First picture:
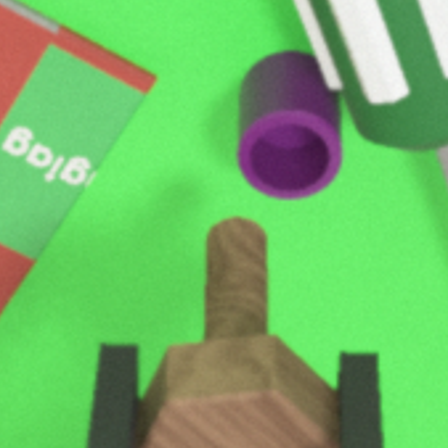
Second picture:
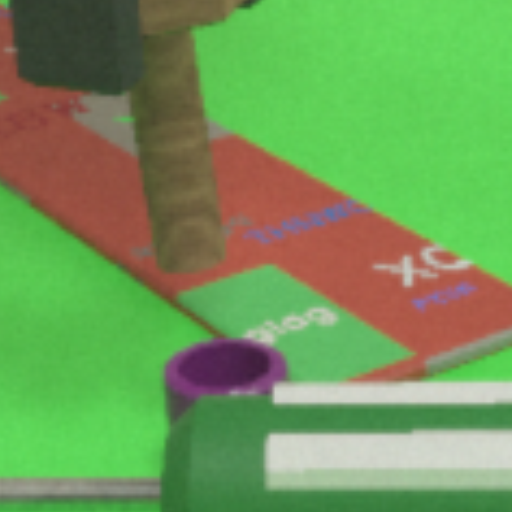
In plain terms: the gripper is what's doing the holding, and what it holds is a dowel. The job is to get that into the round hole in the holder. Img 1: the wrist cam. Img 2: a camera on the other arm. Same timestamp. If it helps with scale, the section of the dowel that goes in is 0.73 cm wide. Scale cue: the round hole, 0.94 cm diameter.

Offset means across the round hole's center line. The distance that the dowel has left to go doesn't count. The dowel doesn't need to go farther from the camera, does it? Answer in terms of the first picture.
No, it doesn't.
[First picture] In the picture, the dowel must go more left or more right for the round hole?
More right
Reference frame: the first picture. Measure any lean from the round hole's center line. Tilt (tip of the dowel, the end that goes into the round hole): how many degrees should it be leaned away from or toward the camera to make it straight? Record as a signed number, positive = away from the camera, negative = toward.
4.3°
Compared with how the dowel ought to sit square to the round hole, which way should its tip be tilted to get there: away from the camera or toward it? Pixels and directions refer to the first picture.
Away from the camera
